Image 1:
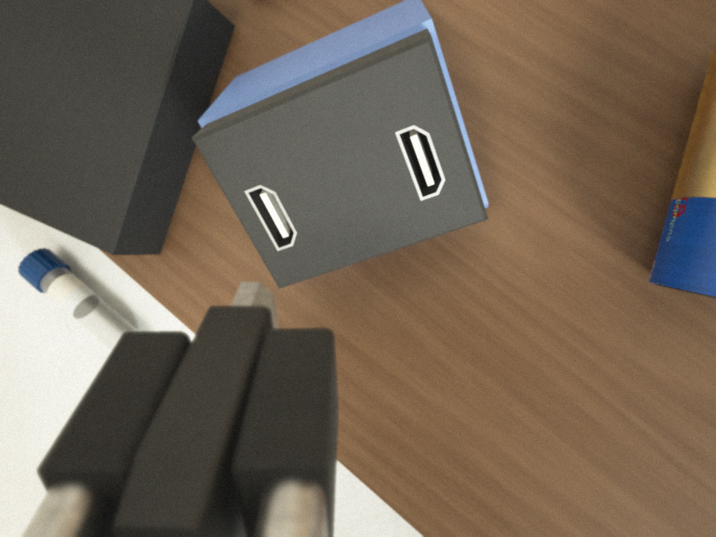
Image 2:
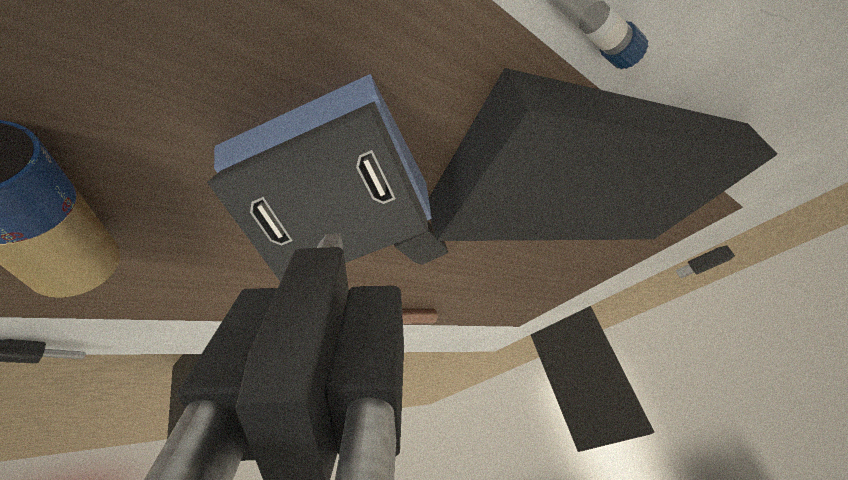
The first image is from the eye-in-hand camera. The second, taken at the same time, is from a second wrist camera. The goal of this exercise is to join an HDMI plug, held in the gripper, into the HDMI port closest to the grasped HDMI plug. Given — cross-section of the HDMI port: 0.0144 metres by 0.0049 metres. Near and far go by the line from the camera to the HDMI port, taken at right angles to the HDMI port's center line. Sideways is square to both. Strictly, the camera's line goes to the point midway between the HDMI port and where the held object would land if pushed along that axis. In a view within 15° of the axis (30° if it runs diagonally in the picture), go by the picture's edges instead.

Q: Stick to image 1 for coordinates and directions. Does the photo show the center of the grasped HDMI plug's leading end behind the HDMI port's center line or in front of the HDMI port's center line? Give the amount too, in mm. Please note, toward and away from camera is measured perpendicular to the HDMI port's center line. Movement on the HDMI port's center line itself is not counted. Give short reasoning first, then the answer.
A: Image 1: tip at [263, 320], HDMI port at [273, 217]
Image 2: tip at [333, 265], HDMI port at [374, 179]
Let g be the gap along the axis, d the offset away from image 1's camera, and s the offset to the right in image 1
s ≈ 4.6 mm
In image 1 it looks 14.7 mm out along the axis: 0.47 g + 0.88 d - 0.04 s = 14.7
In image 2 it looks 17.5 mm out along the axis: 0.35 g - 0.92 d - 0.19 s = 17.5
Solving: g = 40.3 mm, d = -4.6 mm
=> in front, 4.6 mm
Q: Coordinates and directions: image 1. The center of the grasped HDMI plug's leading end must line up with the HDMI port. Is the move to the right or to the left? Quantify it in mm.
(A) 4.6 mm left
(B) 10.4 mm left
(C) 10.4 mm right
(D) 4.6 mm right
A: A
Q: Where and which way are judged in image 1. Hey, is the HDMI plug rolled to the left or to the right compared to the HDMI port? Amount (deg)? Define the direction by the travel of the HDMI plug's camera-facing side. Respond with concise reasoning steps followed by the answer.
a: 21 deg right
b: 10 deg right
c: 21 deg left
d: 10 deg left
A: Across its tip, its midline runs from [248, 320] to [278, 320]
Matched to the HDMI port, that would run from [249, 324] to [276, 316]
So it's rolled about 21° to the right
=> a
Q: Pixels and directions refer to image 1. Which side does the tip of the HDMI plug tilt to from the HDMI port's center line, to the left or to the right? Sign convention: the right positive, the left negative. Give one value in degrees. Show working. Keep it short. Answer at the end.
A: Tip at [263, 320]
30 mm back along its center line: [202, 503]
If it were straight, that would be at [202, 503]
The difference has a component of 0.0 px to the left
At about 10.15 px/mm, that's 0.0 / 10.15 = 0.0 mm
Its rear end leans asin(0.0 / 30) = 0° that way
=> 0
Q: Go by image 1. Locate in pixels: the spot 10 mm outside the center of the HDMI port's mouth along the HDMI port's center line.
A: [264, 239]
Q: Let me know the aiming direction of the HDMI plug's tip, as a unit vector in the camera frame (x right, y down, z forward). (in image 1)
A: [0.05, -0.52, 0.85]
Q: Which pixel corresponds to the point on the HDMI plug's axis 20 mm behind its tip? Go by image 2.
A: [315, 338]
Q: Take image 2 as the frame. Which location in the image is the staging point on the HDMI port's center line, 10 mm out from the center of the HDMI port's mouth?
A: [372, 192]
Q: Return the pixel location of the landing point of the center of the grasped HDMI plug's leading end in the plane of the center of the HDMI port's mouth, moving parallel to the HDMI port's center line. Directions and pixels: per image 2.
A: [353, 188]
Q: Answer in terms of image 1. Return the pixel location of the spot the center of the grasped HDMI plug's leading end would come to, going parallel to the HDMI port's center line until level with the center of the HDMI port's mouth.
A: [300, 207]
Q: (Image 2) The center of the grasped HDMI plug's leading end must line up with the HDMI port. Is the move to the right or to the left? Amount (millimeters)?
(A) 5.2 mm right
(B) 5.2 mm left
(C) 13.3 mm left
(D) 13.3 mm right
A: A
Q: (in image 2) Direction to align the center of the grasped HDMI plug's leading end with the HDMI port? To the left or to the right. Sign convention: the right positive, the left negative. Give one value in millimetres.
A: 5.2
